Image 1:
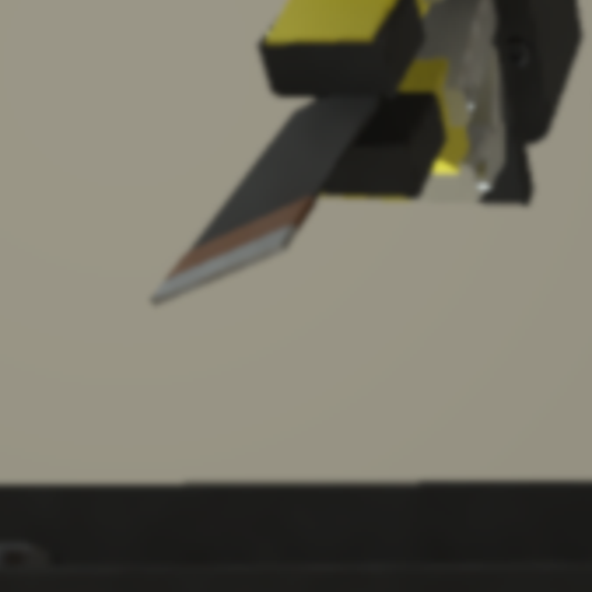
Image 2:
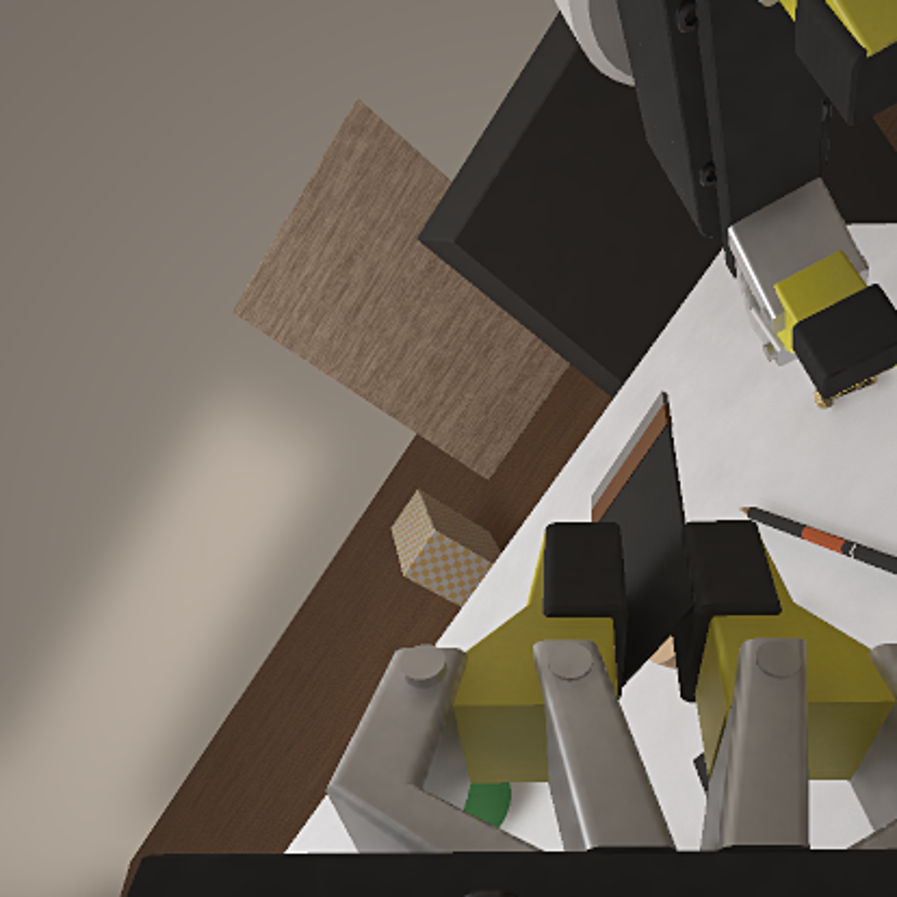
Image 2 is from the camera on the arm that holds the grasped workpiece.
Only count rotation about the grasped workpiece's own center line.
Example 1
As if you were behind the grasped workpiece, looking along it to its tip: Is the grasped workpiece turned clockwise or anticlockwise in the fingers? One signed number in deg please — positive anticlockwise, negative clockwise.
-27

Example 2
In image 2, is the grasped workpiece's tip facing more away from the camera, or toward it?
away

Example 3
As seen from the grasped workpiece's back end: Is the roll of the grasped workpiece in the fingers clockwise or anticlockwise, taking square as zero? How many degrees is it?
27° clockwise
